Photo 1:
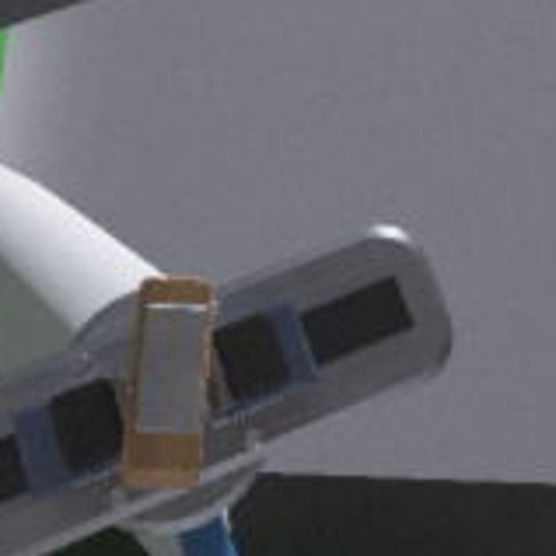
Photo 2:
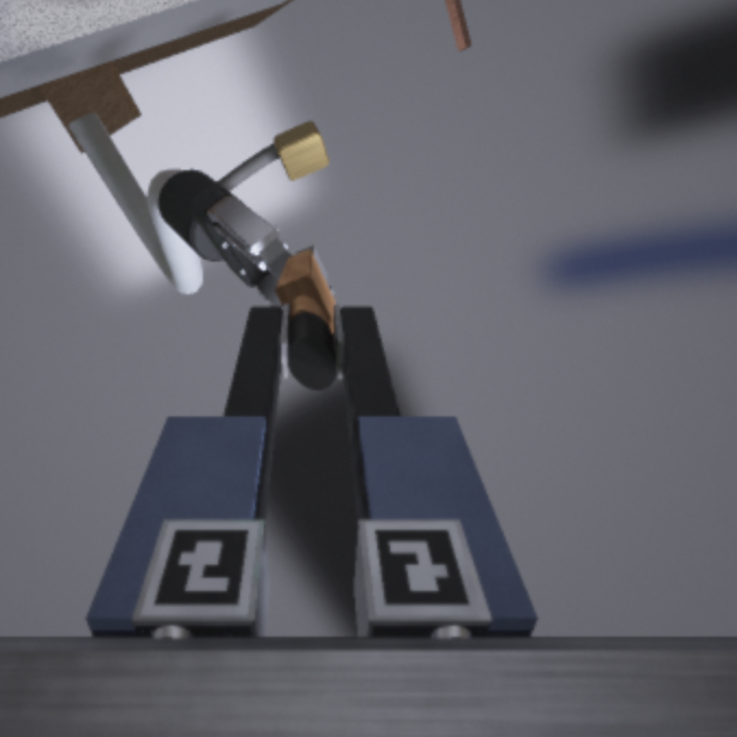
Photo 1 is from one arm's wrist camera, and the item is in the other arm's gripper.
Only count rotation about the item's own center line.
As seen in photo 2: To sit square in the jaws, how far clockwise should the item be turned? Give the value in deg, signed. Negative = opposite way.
24

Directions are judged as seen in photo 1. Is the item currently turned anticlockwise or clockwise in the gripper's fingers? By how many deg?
24° clockwise

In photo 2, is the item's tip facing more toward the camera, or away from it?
away
